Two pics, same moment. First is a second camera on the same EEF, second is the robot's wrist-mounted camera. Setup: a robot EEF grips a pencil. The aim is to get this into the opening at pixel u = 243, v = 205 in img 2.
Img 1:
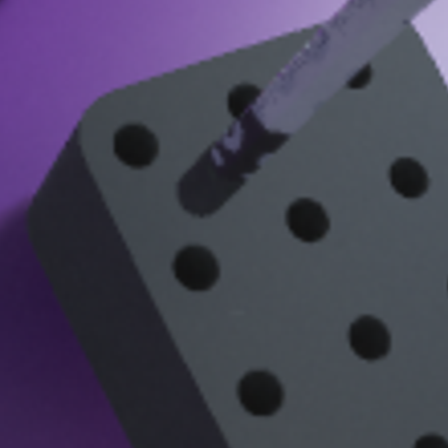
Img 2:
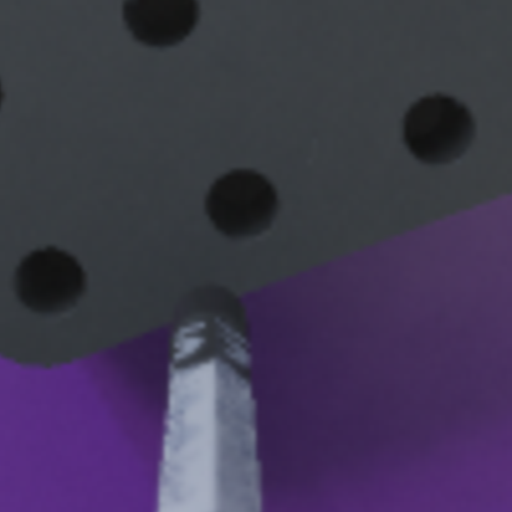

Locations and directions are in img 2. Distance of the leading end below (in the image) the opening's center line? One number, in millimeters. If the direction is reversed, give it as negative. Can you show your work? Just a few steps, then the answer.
Leading end at (209, 318), opening at (243, 205)
Gap along the axis ≈ 24.4 mm
Pushed straight in, it lands at (210, 272)
Its miss has a component of 66.7 px down in the image
Scale that way ≈ 8.57 px/mm
Offset = 66.7 / 8.57 = 7.8 mm
Final answer: 7.8
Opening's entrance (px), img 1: (196, 268)
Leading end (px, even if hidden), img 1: (197, 196)
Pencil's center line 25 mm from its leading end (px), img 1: (258, 132)
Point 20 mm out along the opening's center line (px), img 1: (236, 229)
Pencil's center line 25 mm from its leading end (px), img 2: (209, 380)
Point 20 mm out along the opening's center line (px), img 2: (245, 235)
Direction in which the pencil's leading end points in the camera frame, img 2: [0.03, -0.41, 0.91]
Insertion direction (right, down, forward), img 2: [0.04, -0.42, 0.91]
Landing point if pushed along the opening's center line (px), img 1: (150, 247)

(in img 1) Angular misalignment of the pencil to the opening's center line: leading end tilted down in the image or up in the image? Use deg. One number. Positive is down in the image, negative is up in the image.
0
